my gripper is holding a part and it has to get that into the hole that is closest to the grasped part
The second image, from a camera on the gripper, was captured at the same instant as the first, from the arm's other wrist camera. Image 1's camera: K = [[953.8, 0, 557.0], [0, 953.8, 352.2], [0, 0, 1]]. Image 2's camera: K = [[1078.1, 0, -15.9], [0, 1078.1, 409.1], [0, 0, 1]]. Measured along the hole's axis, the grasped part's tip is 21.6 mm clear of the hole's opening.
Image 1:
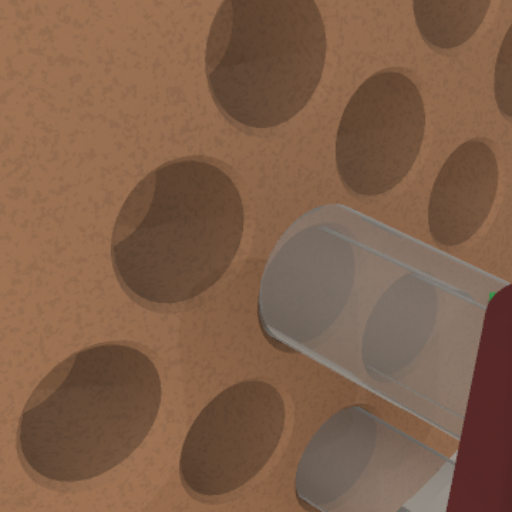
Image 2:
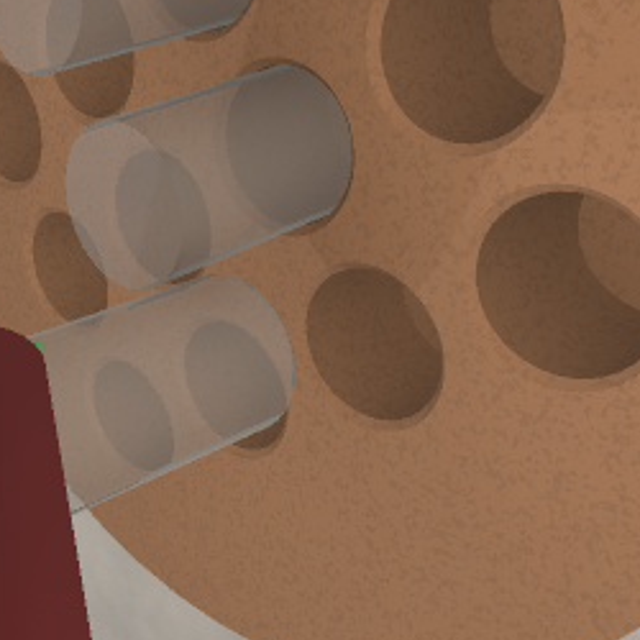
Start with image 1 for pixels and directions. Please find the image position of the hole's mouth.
(188, 236)
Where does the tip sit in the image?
(313, 271)
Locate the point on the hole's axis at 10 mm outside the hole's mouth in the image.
(225, 255)
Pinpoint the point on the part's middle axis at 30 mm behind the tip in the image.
(447, 341)
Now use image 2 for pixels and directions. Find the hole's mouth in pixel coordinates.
(364, 348)
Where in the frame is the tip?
(235, 351)
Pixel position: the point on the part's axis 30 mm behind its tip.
(86, 410)
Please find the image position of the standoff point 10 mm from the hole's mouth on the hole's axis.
(323, 369)
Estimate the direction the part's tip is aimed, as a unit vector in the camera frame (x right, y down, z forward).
[0.82, -0.31, 0.48]
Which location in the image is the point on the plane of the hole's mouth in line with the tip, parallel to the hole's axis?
(326, 307)
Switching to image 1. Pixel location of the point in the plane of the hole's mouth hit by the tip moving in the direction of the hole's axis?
(231, 231)
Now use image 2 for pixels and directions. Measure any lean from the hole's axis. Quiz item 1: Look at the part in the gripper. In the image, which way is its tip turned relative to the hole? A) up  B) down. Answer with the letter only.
B
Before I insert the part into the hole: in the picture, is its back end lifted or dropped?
Lifted
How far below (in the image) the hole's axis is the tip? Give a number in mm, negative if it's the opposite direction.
-8.7
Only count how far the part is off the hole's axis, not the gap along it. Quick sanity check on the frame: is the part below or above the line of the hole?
Above
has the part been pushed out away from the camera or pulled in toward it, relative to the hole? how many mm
pushed out away from the camera, 3.0 mm
